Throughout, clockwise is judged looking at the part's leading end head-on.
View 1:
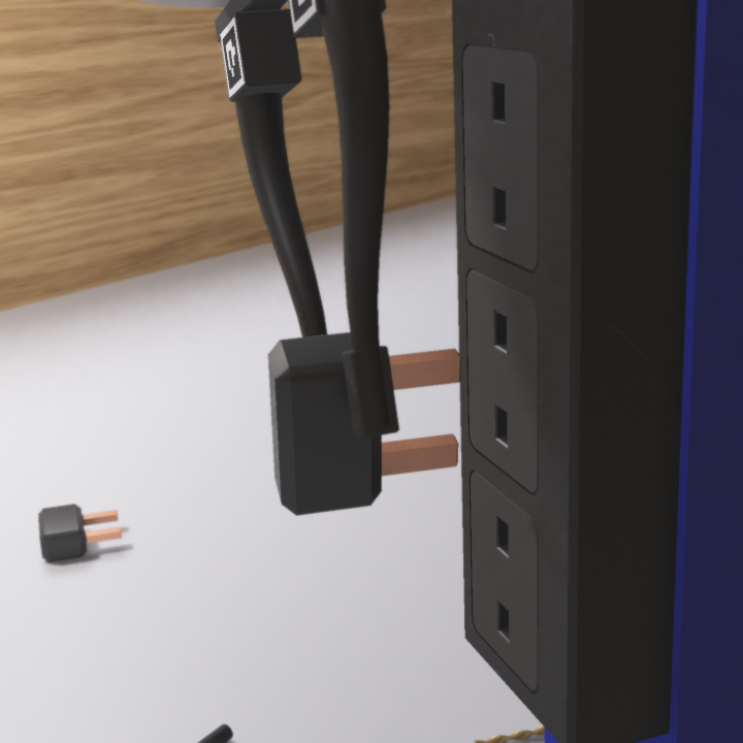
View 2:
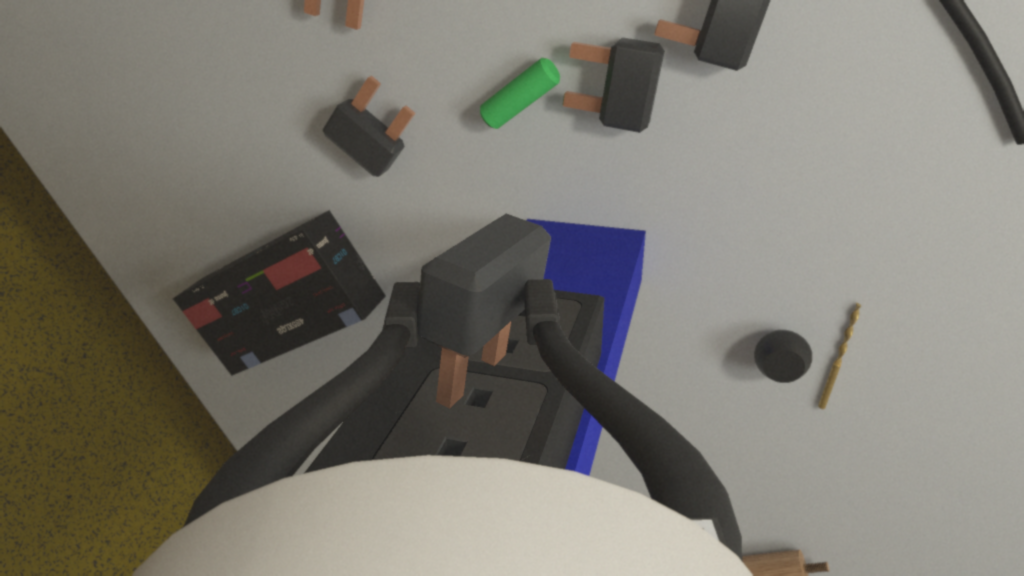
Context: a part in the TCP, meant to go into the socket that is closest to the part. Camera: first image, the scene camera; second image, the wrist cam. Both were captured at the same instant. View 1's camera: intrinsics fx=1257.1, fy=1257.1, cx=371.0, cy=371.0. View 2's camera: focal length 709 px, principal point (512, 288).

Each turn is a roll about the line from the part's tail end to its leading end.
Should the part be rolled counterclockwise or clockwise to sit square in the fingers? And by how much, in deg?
30° clockwise

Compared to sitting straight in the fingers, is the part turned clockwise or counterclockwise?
counterclockwise
